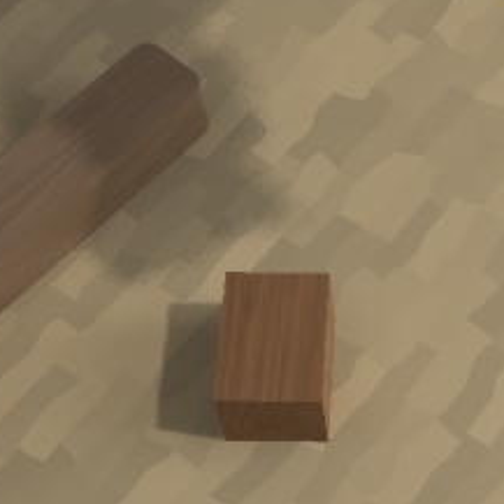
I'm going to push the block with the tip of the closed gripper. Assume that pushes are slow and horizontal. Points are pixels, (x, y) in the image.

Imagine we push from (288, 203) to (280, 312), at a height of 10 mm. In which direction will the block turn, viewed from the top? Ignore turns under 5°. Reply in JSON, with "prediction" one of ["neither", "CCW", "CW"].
{"prediction": "neither"}
